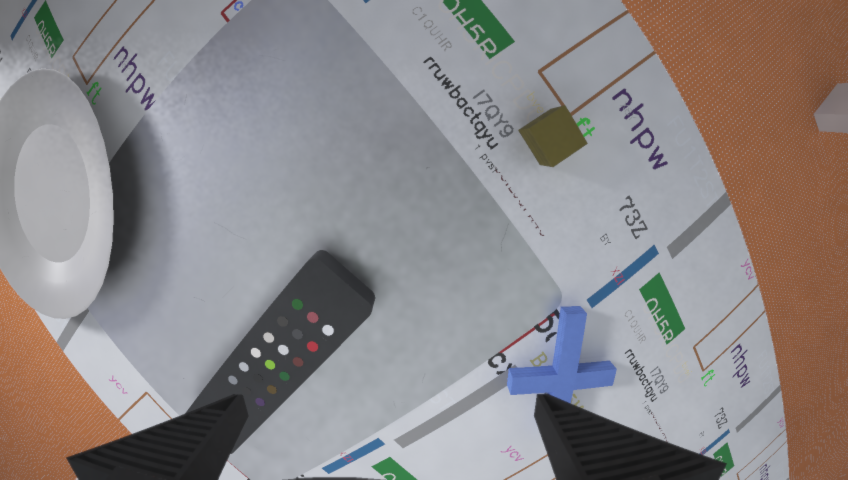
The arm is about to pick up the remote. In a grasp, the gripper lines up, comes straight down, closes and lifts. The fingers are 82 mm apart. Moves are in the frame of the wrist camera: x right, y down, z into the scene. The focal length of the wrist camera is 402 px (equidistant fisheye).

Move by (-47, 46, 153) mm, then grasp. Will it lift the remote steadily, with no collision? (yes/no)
no

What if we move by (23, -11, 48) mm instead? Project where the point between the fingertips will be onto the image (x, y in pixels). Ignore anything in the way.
(457, 334)

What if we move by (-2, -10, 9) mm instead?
(381, 367)

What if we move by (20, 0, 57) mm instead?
(448, 354)

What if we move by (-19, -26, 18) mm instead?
(328, 307)
